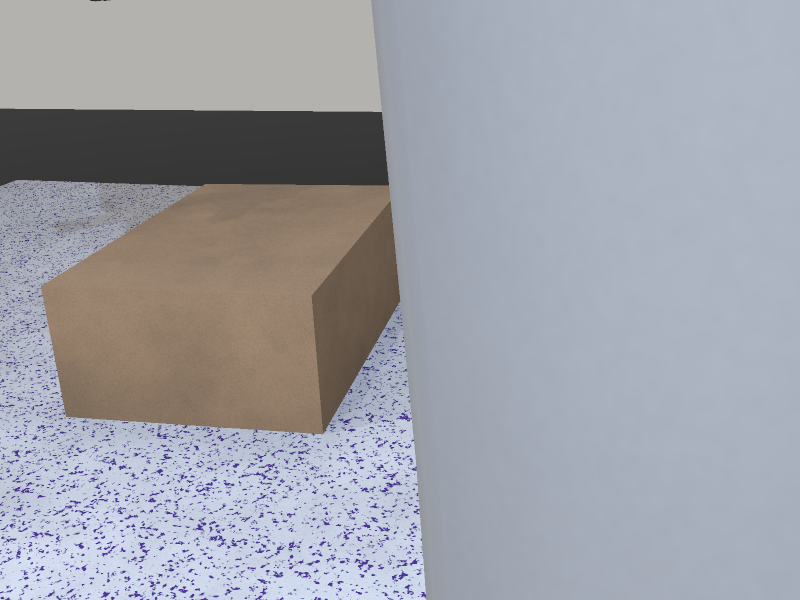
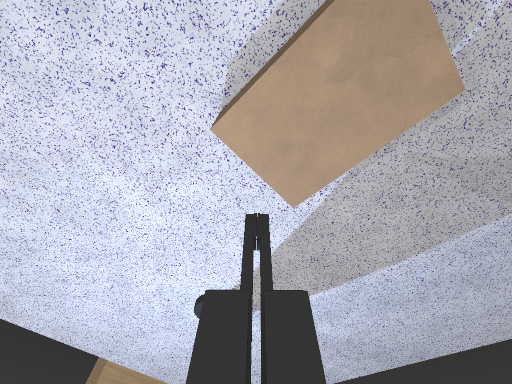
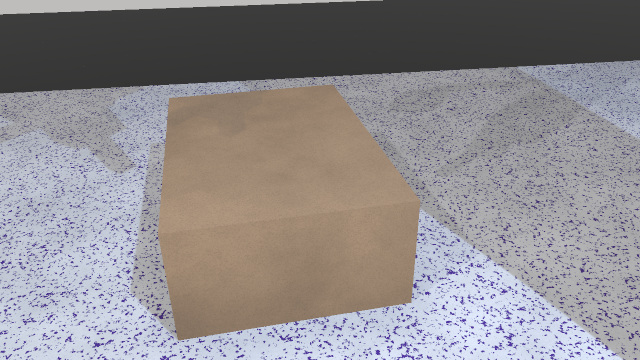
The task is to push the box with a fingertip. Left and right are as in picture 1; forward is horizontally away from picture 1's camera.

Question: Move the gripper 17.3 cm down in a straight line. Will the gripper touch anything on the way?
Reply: Yes
